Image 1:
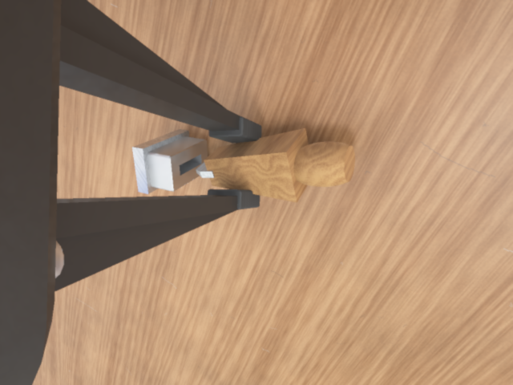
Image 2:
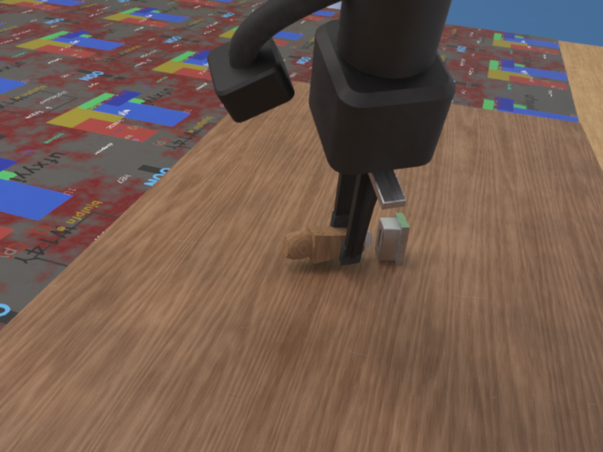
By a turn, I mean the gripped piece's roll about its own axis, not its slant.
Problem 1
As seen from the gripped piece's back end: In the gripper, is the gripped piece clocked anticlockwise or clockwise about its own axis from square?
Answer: Anticlockwise
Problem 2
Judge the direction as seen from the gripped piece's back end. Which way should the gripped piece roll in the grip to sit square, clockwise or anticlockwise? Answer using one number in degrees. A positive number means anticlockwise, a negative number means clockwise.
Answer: -31
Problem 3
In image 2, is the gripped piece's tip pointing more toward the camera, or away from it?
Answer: Away
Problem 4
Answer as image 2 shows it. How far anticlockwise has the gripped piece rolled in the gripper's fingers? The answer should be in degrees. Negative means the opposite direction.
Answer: 31
